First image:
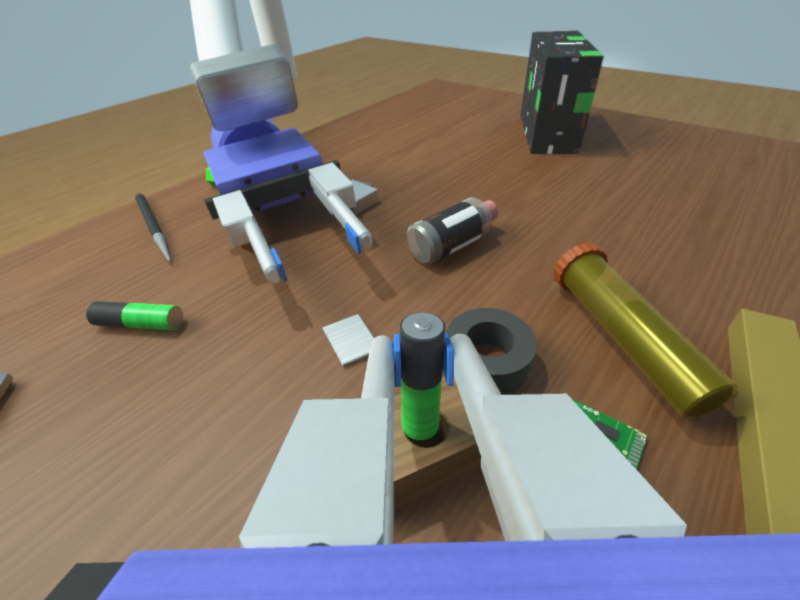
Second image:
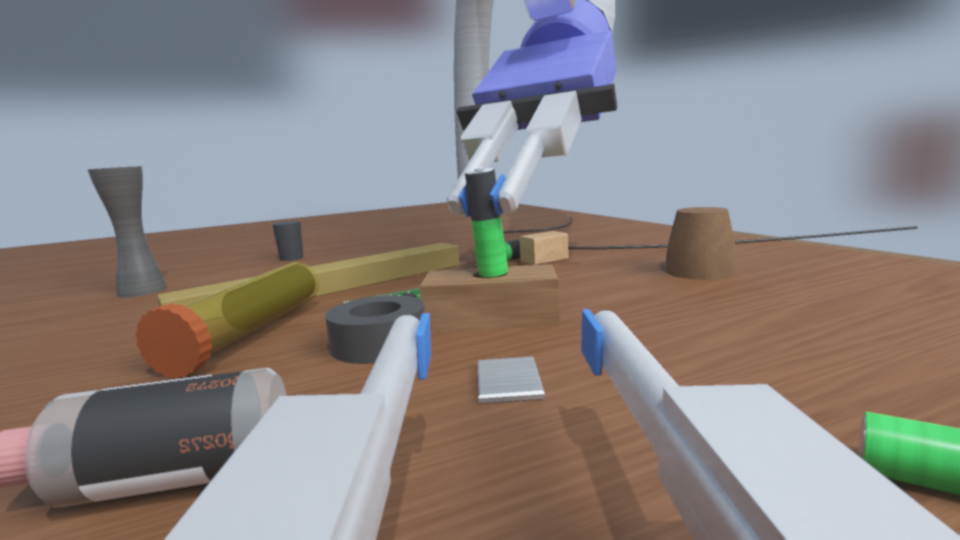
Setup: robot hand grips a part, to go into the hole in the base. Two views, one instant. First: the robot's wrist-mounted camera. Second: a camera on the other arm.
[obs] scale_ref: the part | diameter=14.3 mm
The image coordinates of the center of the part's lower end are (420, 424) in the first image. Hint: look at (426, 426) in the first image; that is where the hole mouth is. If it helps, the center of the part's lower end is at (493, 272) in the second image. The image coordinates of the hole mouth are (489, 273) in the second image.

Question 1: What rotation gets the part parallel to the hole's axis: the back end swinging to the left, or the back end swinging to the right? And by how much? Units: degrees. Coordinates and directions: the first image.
Left, 2°

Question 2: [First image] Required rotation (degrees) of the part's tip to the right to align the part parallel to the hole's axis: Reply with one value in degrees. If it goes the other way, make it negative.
2

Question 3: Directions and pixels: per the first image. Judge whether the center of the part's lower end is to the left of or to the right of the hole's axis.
Left

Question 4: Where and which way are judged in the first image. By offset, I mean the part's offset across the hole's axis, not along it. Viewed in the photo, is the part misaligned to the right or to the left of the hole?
Left

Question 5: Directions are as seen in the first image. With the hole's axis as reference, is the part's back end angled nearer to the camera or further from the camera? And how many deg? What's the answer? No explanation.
Further, 6°

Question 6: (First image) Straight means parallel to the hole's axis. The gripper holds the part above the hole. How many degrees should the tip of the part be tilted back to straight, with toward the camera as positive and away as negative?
-6°

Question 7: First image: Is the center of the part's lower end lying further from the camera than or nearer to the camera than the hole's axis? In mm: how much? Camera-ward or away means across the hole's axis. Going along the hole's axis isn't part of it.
Further, 0.4 mm
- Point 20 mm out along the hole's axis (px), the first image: (426, 396)
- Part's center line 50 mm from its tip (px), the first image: (422, 325)
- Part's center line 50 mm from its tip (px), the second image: (479, 170)
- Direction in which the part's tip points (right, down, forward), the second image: [0.14, 0.95, 0.30]
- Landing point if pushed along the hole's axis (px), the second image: (493, 274)
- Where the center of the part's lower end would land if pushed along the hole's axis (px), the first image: (420, 425)

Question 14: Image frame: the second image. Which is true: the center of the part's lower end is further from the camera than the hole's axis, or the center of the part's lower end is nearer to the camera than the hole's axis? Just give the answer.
Nearer

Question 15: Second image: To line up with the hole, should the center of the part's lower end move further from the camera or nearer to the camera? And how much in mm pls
Further, 1.4 mm

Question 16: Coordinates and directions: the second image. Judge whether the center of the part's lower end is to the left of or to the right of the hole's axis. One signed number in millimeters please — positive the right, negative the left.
1.9
